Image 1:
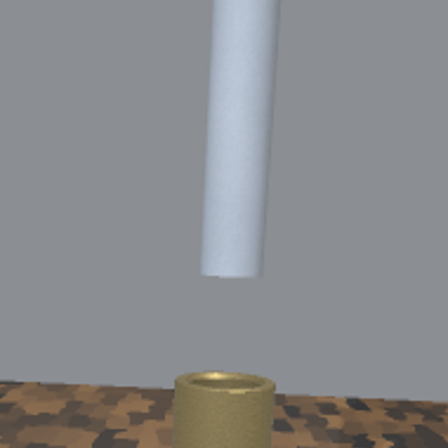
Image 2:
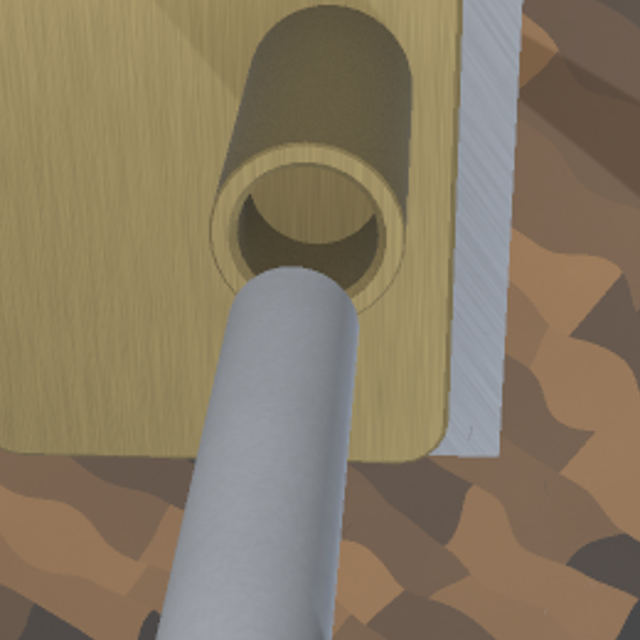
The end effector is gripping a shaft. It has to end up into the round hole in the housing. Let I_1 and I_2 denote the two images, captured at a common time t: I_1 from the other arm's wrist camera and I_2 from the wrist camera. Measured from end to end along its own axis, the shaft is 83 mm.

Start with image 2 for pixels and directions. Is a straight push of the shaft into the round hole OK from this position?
Yes. It's lined up and straight, so push it straight in.
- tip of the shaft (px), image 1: x=231, y=274
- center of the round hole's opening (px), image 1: x=225, y=380
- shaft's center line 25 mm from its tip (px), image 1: x=237, y=169
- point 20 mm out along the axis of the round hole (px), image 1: x=229, y=302
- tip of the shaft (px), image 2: x=293, y=327
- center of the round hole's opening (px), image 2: x=307, y=237
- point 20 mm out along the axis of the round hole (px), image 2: x=297, y=302
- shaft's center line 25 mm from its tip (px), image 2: x=277, y=427
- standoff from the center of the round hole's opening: 27.0 mm
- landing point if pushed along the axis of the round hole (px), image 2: x=307, y=237
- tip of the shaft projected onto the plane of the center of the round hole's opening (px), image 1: x=225, y=380
